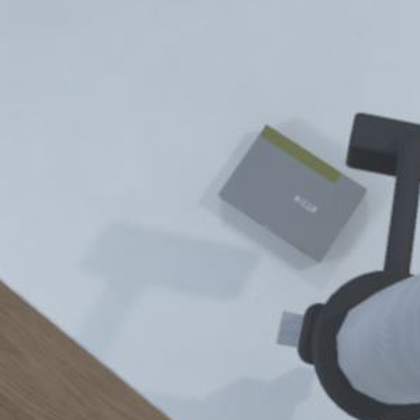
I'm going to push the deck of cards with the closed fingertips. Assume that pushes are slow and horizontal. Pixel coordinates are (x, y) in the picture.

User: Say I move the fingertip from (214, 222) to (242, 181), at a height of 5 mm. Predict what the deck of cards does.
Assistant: It slides, and turns clockwise by about 25° (seen from above).
